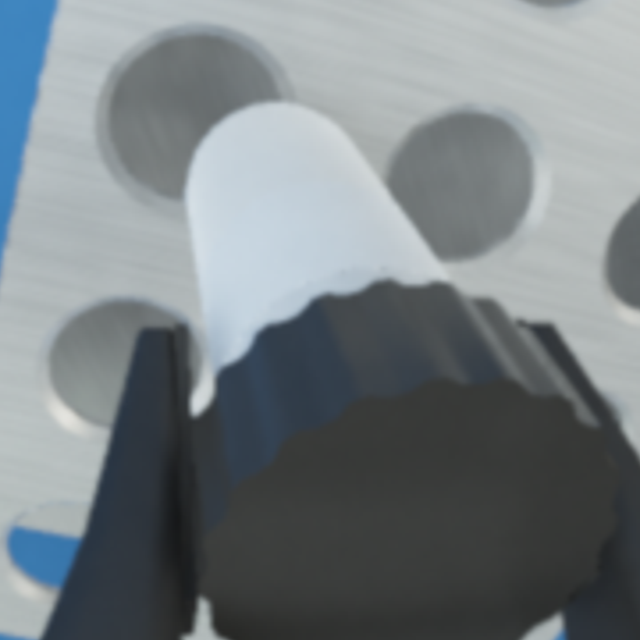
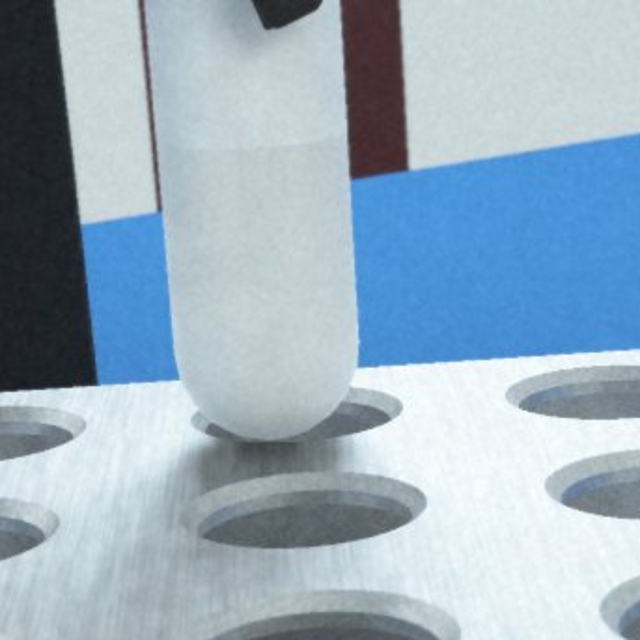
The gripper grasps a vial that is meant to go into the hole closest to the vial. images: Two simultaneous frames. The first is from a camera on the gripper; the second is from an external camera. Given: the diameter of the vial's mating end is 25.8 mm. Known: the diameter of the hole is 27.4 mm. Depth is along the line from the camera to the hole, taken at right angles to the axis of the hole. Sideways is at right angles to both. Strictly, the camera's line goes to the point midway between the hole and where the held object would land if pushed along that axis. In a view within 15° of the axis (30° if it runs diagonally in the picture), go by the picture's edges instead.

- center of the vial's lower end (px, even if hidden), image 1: [264, 164]
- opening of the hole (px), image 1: [197, 124]
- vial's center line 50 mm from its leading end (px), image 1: [329, 322]
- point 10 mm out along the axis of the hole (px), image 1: [202, 144]
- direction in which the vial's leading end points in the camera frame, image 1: [-0.01, -0.42, 0.91]
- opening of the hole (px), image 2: [297, 412]
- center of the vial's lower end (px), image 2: [273, 435]
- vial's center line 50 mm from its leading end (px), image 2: [247, 77]
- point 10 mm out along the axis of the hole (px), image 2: [292, 346]
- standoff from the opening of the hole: 0.02 cm
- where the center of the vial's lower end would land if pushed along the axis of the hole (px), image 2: [273, 436]
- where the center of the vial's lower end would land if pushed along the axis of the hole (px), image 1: [264, 163]
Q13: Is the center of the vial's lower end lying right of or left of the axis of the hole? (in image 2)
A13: left
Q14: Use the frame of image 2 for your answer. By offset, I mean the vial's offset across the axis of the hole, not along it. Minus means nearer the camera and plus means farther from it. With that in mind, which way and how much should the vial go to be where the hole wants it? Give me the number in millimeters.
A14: +11.9 mm
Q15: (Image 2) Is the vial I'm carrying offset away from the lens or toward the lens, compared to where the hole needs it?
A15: It's offset toward the lens.
